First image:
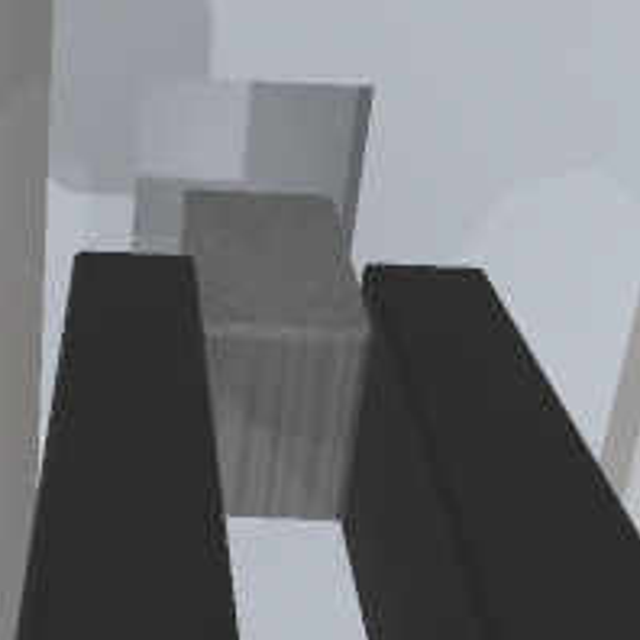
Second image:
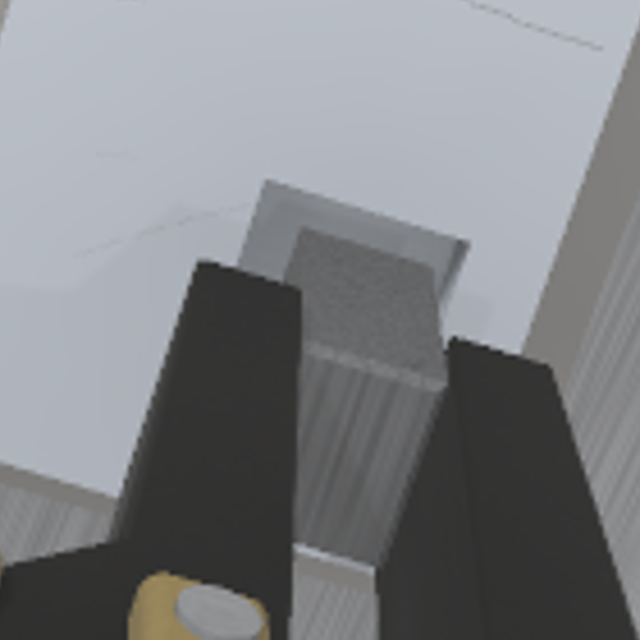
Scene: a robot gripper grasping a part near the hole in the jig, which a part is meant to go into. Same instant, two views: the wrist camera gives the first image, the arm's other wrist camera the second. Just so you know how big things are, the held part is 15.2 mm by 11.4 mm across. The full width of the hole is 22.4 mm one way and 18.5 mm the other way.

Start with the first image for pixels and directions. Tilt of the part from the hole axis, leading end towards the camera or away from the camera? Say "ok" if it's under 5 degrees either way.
ok

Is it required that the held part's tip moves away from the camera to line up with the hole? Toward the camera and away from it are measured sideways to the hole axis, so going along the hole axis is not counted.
no

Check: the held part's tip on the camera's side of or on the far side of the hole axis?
far side
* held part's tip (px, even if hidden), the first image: (248, 276)
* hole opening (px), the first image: (244, 211)
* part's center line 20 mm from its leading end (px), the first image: (269, 400)
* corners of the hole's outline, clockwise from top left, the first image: (142, 76), (374, 86), (339, 335), (126, 326)
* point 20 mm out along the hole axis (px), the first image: (266, 319)
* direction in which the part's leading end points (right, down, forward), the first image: [0.03, -0.50, 0.86]
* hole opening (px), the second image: (327, 328)
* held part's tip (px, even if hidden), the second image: (338, 326)
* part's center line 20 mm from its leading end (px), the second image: (340, 434)
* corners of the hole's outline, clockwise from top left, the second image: (265, 178), (471, 242), (388, 475), (186, 413)
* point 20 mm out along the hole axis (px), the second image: (327, 433)
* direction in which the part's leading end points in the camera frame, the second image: [-0.01, -0.18, 0.98]
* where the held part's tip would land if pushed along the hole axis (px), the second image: (337, 297)
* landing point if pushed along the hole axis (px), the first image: (242, 244)
